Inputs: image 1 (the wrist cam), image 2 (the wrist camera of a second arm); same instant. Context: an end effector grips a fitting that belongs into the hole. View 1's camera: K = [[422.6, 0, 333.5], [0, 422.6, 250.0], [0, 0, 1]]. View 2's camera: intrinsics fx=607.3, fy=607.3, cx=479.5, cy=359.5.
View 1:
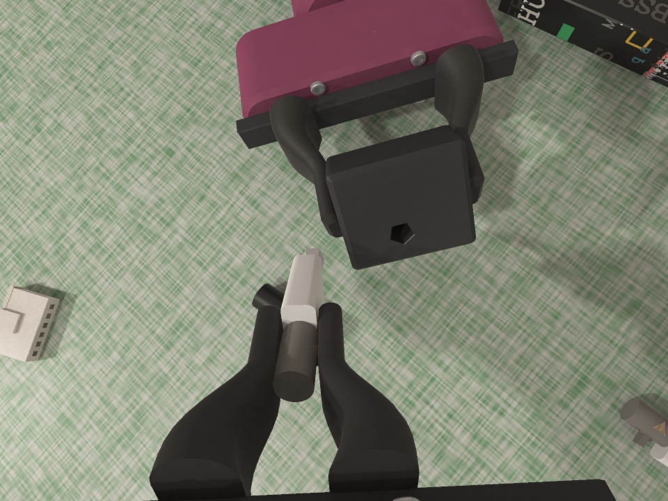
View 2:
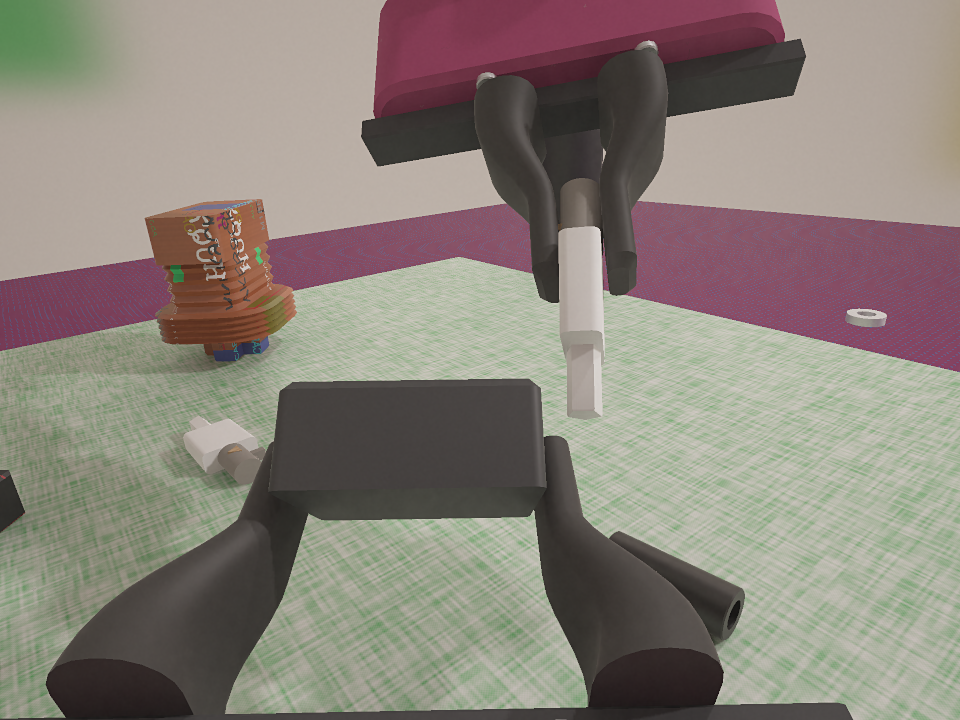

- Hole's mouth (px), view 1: (401, 233)
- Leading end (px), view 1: (313, 255)
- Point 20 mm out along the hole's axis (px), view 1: (414, 273)
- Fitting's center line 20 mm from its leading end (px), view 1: (306, 298)
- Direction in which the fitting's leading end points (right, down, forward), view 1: [0.04, -0.54, 0.84]
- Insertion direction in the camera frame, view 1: [-0.02, -0.52, 0.85]
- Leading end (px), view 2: (584, 415)
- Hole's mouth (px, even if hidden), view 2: (435, 419)
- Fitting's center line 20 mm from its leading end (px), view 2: (582, 314)
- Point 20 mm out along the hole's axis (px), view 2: (436, 318)
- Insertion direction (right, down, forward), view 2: [0.02, 0.93, -0.37]
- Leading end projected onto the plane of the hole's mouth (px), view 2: (584, 417)
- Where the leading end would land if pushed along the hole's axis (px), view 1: (313, 254)
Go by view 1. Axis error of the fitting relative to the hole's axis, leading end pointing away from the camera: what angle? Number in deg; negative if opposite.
-0.6
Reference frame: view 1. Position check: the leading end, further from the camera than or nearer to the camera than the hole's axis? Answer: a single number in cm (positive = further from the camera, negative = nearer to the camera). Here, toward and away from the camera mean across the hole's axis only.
0.34
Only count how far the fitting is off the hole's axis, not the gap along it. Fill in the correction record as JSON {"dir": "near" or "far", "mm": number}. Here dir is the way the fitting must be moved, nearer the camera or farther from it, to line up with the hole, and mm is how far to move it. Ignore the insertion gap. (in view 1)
{"dir": "near", "mm": 3.4}
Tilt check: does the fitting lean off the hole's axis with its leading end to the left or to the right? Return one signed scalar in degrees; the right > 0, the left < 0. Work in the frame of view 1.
3.6
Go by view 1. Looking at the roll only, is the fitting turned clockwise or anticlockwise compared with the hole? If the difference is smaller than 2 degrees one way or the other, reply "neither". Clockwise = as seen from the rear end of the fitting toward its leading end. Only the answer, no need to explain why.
Clockwise
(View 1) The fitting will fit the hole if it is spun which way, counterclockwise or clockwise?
counterclockwise
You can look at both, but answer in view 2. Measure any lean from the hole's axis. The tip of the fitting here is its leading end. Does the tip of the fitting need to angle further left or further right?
Further right
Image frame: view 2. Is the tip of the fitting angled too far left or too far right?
Too far left
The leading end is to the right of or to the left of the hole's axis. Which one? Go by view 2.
Right
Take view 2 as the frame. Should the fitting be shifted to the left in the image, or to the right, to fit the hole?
It should be shifted to the left.
